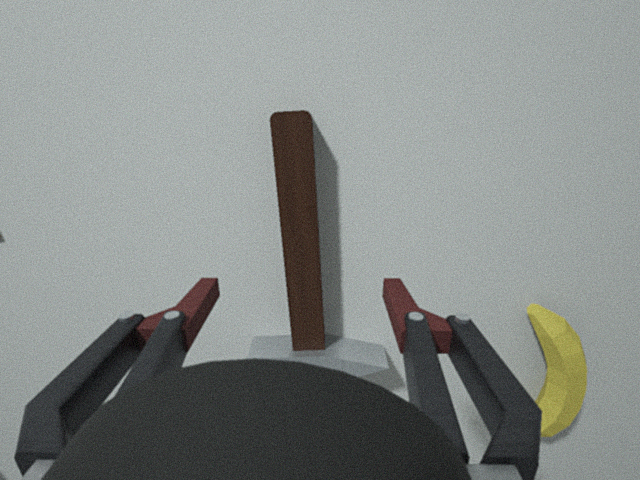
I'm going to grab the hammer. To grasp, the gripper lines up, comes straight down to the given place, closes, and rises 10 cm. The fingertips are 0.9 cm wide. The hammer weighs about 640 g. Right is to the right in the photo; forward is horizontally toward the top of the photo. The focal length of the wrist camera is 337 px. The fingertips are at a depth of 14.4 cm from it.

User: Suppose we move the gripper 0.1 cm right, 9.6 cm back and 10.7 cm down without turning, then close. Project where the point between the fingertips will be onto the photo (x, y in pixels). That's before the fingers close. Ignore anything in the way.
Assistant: [313, 326]

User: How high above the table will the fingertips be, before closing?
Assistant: 1.0 cm

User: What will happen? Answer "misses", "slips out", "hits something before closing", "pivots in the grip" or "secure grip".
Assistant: secure grip
